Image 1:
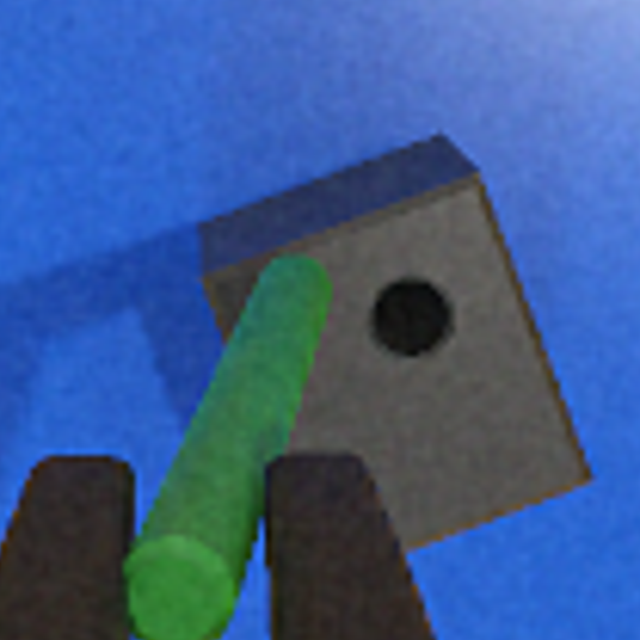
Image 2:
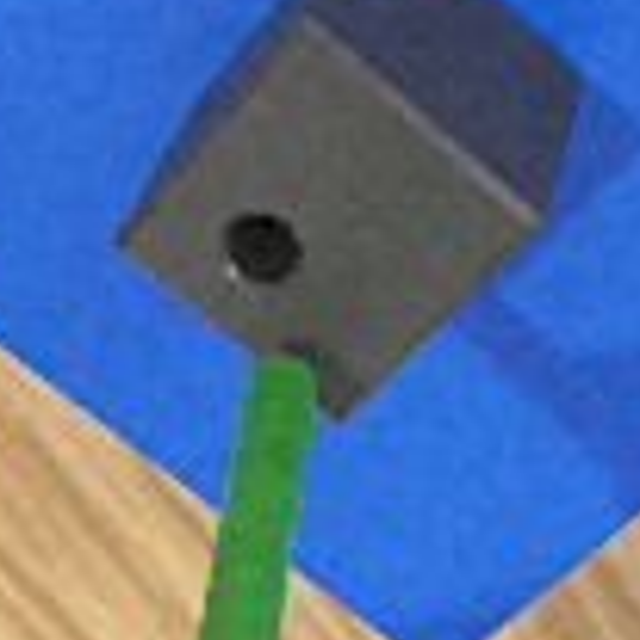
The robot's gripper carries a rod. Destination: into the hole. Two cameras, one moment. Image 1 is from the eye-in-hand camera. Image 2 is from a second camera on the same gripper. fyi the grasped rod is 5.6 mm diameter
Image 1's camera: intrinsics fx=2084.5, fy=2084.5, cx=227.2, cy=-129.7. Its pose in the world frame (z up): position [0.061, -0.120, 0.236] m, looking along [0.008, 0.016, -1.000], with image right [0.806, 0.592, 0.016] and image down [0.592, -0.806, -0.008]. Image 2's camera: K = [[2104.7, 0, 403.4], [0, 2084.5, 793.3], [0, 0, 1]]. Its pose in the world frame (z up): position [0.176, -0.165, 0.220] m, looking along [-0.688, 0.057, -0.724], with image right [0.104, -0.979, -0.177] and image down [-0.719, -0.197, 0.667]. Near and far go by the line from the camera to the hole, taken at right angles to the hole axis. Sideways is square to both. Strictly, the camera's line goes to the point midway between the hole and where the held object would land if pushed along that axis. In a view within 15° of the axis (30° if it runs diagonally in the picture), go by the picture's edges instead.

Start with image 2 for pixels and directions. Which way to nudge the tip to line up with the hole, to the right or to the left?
left
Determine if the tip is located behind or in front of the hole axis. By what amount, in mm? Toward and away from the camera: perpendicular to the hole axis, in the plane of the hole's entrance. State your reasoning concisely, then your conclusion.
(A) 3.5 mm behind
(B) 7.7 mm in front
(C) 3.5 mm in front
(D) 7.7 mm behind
Image 2: tip at (283,378), hole at (261,251)
Image 1: tip at (295,288), hole at (411,319)
Let g be the gap along the axis, d the offset away from image 2's camera, and s the offset to the right in image 2
s ≈ 5.5 mm
In image 2 it looks 7.9 mm out along the axis: 0.52 g + 0.85 d - 0.03 s = 7.9
In image 1 it looks -5.8 mm out along the axis: 0.23 g - 0.96 d + 0.17 s = -5.8
Solving: g = 2.9 mm, d = 7.7 mm
Final answer: D
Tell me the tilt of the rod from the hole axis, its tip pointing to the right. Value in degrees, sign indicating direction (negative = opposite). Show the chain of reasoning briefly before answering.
Tip at (283,378)
20 mm back along its center line: (254,547)
If it were straight, that would be at (222,523)
The difference has a component of 39.0 px to the right
At about 14.07 px/mm, that's 39.0 / 14.07 = 2.8 mm
Its tail end leans asin(2.8 / 20) = 8° that way, so its tip points to the left
Final answer: -8
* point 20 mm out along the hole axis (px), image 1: (442,381)
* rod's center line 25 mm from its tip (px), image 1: (259,382)
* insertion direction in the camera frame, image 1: [-0.02, 0.01, 1.00]
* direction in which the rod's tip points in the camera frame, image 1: [0.12, -0.04, 0.99]
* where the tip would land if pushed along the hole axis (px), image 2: (291,359)
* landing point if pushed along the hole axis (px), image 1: (293,281)
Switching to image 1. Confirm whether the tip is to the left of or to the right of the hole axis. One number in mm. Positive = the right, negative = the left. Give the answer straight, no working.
-9.0
